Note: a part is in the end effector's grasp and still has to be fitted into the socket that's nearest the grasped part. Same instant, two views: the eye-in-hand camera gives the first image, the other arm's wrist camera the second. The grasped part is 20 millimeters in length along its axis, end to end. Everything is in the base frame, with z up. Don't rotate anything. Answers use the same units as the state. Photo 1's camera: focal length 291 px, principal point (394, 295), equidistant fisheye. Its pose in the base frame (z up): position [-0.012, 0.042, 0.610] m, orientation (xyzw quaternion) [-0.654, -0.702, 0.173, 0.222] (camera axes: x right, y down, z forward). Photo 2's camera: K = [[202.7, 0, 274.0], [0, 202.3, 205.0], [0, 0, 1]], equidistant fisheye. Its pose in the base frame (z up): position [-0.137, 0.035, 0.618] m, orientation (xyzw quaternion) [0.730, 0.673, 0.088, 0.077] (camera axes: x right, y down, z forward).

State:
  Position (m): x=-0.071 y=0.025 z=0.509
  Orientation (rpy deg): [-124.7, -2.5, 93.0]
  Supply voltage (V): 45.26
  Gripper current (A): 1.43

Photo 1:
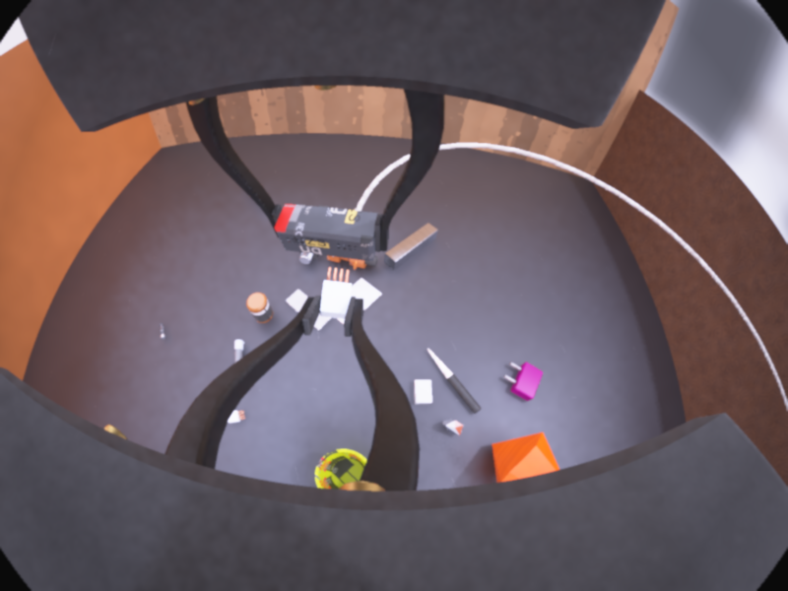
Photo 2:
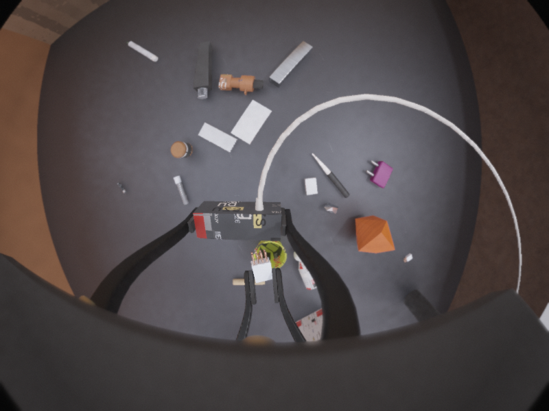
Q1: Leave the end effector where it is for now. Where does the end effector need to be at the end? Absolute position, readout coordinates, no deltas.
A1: x=-0.071 y=0.025 z=0.509
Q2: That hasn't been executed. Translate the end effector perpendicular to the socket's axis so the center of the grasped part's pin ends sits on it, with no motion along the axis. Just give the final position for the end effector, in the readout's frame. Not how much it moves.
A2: x=-0.071 y=0.026 z=0.510
